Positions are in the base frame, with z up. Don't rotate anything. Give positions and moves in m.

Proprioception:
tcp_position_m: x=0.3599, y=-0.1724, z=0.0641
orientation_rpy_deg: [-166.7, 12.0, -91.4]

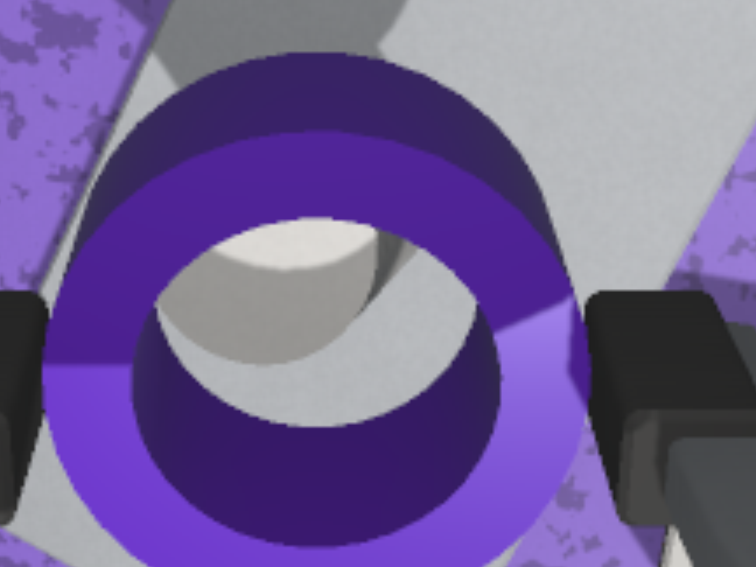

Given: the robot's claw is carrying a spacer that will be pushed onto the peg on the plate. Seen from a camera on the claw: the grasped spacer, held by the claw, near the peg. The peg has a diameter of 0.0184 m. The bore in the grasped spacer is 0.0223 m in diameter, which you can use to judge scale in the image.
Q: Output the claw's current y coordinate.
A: -0.1724 m
